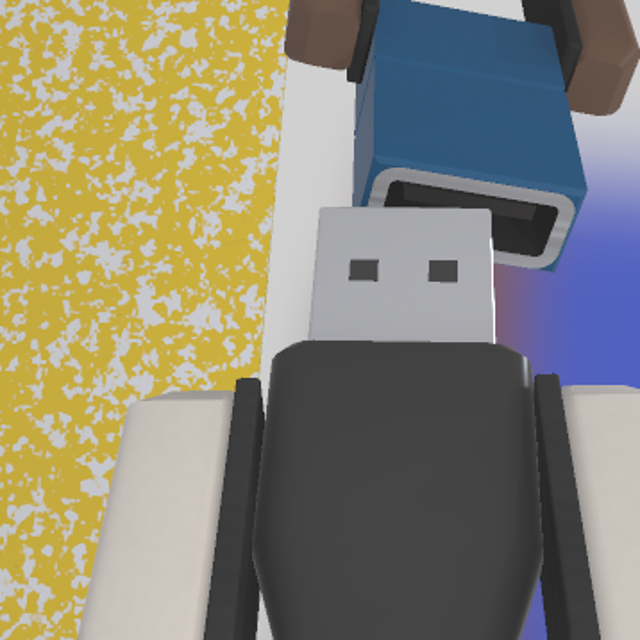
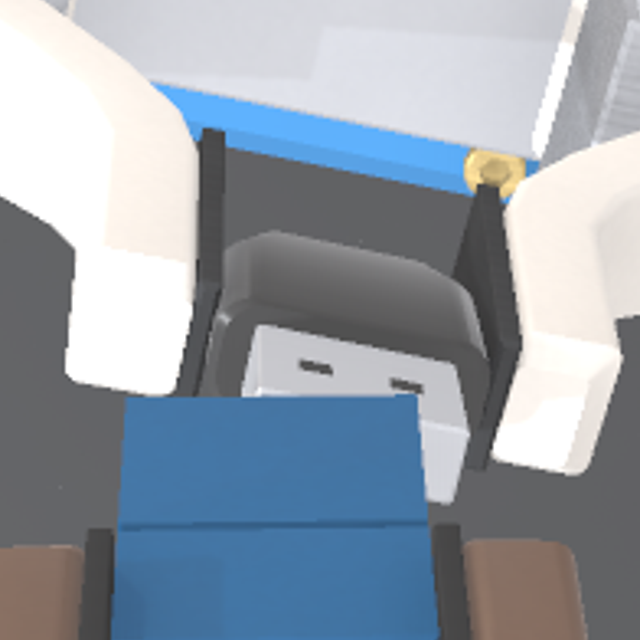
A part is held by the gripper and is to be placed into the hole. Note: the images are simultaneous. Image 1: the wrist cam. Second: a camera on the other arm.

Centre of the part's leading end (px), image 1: [405, 225]
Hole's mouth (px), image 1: [467, 219]
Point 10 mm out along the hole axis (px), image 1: [476, 316]
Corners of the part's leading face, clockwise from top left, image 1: [319, 204], [491, 206], [488, 245], [323, 243]
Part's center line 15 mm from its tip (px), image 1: [400, 410]
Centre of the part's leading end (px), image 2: [356, 447]
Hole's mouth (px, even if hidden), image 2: [272, 457]
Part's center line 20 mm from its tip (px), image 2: [344, 337]
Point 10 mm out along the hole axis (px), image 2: [271, 367]
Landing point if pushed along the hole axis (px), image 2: [356, 461]
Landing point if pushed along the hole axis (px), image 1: [404, 212]
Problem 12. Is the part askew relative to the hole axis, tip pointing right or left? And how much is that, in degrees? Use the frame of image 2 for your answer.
1° right
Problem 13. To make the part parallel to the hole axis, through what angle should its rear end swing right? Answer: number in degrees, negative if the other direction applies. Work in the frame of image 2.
+1
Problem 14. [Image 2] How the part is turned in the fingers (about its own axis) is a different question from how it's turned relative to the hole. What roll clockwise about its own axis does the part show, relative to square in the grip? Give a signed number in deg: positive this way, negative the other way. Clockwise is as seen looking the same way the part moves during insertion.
0
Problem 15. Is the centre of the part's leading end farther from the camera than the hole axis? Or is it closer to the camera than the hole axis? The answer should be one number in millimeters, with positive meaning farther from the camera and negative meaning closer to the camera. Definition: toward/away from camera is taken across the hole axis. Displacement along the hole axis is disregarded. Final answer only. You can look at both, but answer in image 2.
0
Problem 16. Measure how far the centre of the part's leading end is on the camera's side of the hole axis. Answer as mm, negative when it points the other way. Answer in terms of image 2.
0
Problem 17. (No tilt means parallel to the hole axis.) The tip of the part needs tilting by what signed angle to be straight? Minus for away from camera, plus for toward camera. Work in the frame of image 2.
-11°
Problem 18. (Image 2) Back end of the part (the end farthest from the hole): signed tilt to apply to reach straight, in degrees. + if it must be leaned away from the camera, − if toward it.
-11°
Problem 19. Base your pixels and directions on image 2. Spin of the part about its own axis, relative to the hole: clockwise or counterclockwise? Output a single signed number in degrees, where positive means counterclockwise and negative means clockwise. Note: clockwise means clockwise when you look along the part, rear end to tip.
+13
